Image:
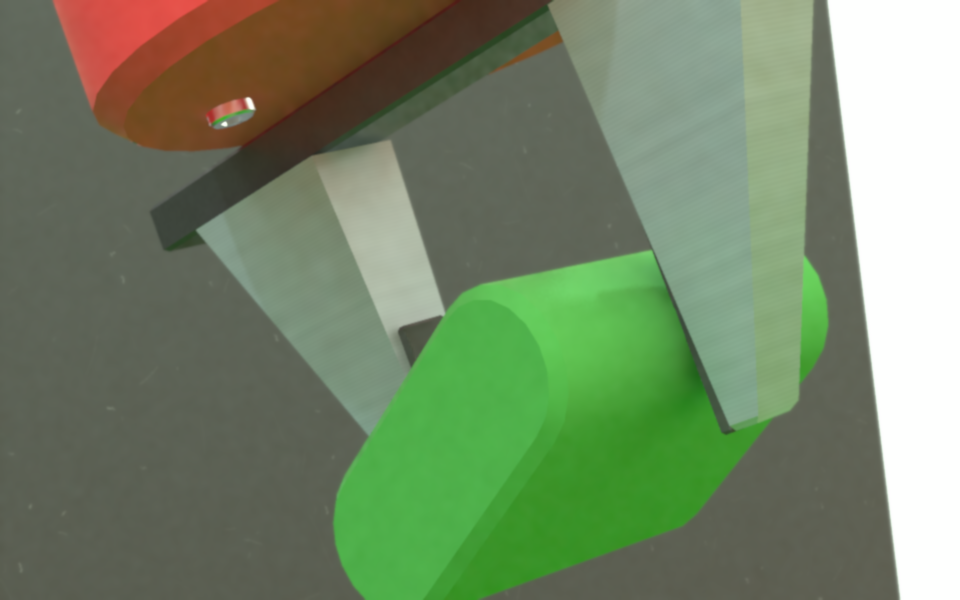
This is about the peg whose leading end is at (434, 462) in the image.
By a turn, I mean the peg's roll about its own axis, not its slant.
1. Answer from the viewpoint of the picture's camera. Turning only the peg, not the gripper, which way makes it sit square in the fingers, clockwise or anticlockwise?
Clockwise

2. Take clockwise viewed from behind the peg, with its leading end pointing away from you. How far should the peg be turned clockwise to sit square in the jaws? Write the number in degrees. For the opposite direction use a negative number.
-26.4

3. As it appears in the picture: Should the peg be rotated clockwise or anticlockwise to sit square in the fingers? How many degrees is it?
Clockwise, 26.4°

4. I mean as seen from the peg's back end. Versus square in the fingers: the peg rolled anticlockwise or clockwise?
Clockwise
